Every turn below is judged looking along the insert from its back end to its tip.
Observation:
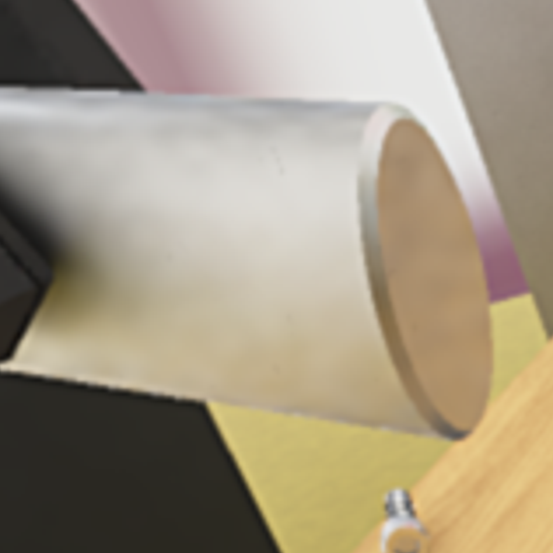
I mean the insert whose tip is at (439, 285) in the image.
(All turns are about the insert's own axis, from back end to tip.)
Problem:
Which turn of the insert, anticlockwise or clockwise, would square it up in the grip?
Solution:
anticlockwise
